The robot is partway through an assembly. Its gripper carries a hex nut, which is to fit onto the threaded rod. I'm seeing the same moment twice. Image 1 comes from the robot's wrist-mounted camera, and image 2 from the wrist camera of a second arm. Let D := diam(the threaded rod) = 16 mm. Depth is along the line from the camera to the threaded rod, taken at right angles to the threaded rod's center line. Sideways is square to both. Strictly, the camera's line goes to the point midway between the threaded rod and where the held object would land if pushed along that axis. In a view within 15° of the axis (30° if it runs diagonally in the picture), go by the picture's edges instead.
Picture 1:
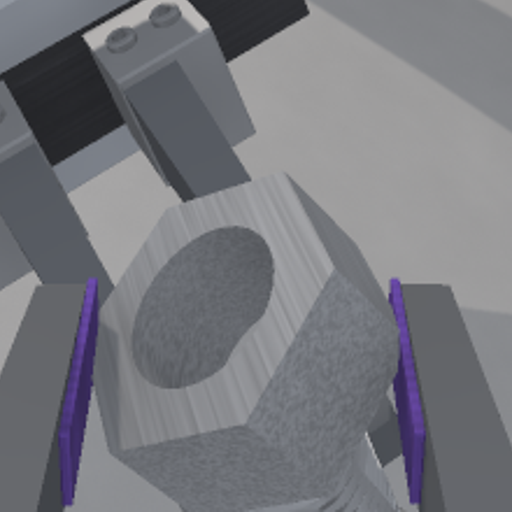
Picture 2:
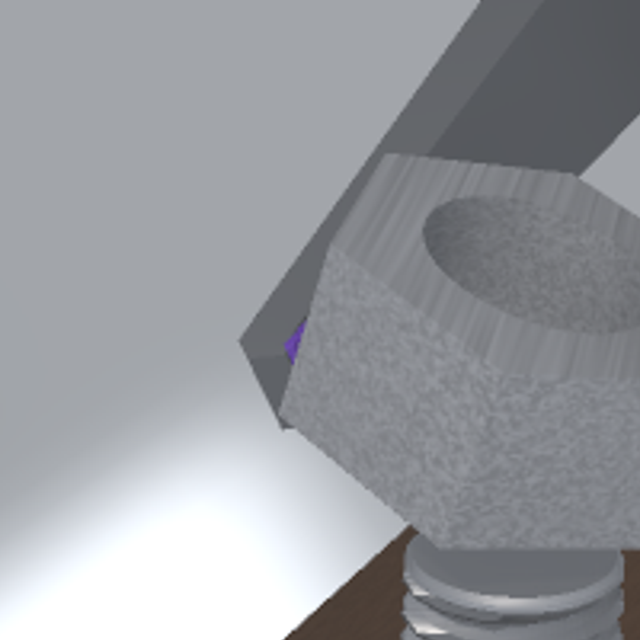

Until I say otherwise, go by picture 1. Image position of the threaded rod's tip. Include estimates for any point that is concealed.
(282, 433)

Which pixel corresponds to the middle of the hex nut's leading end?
(283, 375)

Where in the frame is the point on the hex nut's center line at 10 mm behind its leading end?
(224, 323)

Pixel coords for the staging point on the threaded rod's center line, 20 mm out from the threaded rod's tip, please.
(229, 329)

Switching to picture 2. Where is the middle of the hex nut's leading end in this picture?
(482, 425)

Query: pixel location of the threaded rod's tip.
(514, 550)

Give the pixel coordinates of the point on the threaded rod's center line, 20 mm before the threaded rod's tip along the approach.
(525, 275)

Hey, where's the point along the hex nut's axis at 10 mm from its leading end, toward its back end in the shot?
(525, 306)

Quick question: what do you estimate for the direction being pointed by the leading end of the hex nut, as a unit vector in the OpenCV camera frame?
[-0.31, 0.86, 0.40]

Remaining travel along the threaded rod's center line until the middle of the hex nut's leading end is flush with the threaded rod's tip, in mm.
9.0 mm

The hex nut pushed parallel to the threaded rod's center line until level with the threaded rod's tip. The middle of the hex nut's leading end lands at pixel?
(478, 547)

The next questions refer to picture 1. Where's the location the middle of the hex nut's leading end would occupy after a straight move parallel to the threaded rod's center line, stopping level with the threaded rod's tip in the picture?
(305, 420)

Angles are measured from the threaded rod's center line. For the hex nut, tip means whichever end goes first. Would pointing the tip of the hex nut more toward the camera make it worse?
Yes

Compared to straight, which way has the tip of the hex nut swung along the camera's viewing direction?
Toward the camera

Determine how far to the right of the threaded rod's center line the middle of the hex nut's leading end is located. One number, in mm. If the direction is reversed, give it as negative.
2.6

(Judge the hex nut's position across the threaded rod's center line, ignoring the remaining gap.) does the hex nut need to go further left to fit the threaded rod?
yes

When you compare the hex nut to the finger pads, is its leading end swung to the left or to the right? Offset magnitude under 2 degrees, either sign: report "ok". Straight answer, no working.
Right

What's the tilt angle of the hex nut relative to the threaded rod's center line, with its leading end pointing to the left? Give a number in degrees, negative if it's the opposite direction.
-17

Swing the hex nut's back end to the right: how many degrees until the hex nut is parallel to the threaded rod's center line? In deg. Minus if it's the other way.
17

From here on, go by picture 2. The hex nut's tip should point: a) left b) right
b

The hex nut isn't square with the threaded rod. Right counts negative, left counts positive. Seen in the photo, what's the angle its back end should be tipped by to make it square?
15°
